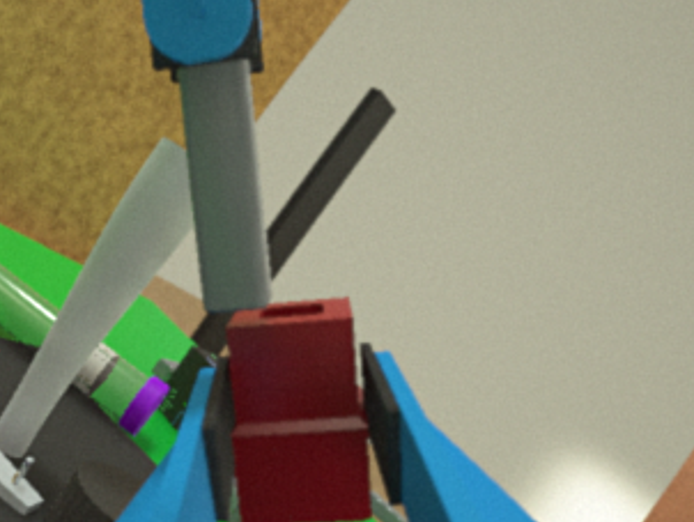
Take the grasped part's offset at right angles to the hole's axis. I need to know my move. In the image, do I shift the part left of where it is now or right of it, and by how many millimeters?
Right of it, 11 mm

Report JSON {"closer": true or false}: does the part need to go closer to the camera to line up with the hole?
{"closer": false}

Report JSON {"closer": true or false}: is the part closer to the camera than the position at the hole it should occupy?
{"closer": true}
